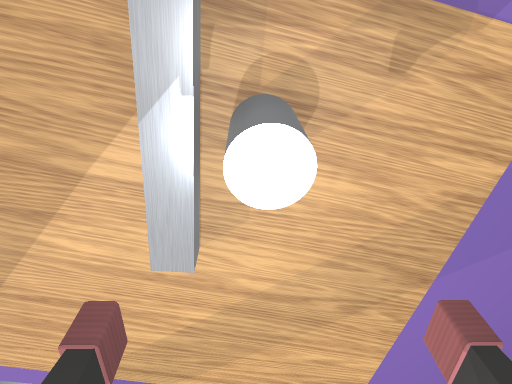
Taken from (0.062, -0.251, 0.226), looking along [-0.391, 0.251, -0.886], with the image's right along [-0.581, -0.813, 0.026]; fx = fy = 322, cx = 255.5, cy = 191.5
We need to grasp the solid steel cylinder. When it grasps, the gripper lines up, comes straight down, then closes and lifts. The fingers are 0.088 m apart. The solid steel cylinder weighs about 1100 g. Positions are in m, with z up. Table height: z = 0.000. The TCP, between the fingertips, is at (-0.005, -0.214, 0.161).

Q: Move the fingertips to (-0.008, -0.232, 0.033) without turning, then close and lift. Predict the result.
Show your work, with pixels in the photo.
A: Open fingertips: (216, 144) and (356, 146)
Their height above the table: 0.033 m
Way in: clear.
The fingers overlap it by 0.039 m from their tips.
Width at the pads: 0.048 m
Once gripped, the pads press on it head-on.
Weight: about 1100 g
Center of mass: (266, 146), 0.000 m horizontally from the middle of where it's gripped
The pads can hold that.
Answer: It's held firmly, and lifts cleanly.

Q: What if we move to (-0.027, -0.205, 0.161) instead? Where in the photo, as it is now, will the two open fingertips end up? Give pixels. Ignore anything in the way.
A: (156, 373) and (429, 370)

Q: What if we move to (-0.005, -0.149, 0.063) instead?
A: (101, 234) and (247, 235)

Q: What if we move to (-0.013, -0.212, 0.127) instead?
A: (165, 264) and (389, 264)

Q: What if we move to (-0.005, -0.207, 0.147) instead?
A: (123, 296) and (389, 296)

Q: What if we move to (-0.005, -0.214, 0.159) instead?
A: (126, 315) and (425, 314)
